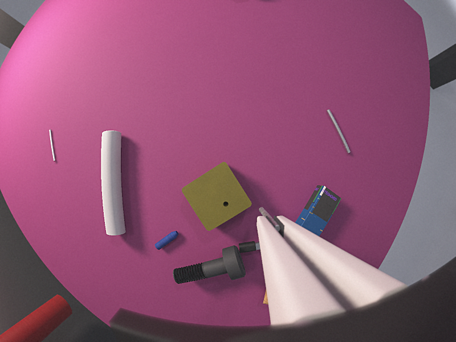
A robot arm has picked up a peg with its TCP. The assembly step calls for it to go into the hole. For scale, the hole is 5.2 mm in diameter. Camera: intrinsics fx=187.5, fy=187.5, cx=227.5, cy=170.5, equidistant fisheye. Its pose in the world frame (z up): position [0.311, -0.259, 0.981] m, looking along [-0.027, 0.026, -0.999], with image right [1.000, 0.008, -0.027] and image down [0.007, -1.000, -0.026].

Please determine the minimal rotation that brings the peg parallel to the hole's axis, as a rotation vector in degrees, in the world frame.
[-2, -1, 0]
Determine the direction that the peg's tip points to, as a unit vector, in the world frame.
[-0.02, 0.03, -1.00]
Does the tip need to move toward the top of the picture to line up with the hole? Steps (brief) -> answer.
Tip at [261, 209], hole at [225, 204]
Gap along the axis ≈ 6.8 mm
Pushed straight in, it lands at [260, 208]
Its miss has a component of 4.4 px toward the bottom of the picture
Scale that way ≈ 0.99 px/mm
Offset = 4.4 / 0.99 = 4.4 mm
Answer: Yes
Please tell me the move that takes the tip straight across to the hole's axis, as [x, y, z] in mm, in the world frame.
[-34.8, 4.2, 0.0]
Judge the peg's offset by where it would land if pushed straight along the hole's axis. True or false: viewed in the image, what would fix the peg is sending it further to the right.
False
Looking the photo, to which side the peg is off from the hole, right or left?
Right
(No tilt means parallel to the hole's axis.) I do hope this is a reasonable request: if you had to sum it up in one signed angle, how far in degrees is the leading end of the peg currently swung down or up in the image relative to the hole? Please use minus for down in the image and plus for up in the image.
+2°
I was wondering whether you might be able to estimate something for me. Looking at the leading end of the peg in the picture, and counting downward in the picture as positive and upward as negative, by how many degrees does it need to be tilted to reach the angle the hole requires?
+2°
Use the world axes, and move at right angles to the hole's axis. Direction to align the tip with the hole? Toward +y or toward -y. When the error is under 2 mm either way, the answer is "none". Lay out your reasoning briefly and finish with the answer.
Move to the right ≈ -34.7 mm, along [1.00, 0.01, 0.00]
Move toward the bottom of the picture ≈ -4.5 mm, along [0.01, -1.00, 0.00]
y: -34.7 × 0.01 + -4.5 × -1.0 = 4.2 mm
Answer: +y
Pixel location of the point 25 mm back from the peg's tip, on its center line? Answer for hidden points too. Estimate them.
[266, 215]
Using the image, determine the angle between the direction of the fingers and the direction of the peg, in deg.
1
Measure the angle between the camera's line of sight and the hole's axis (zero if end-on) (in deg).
9
